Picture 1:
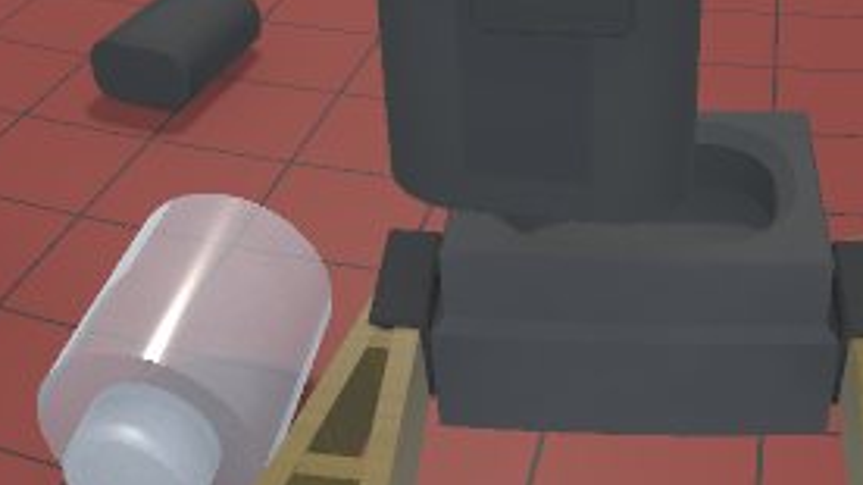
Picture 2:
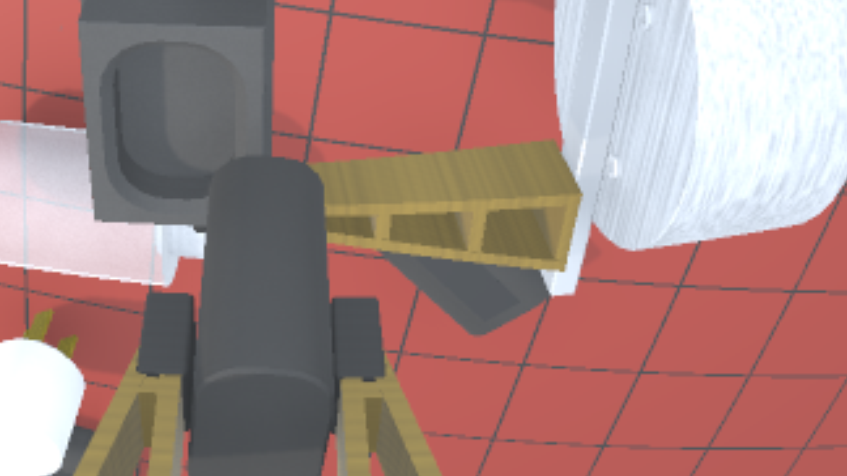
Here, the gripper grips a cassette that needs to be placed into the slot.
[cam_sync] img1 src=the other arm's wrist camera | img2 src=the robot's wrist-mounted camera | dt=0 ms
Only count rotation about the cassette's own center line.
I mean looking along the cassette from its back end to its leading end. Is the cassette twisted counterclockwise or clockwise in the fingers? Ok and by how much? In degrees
clockwise, 4°

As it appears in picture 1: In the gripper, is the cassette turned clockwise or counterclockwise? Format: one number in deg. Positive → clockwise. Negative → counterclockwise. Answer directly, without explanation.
4

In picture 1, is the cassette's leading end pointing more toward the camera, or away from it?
away

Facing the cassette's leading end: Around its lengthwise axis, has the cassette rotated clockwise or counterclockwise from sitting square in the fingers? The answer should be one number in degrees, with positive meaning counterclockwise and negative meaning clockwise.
4
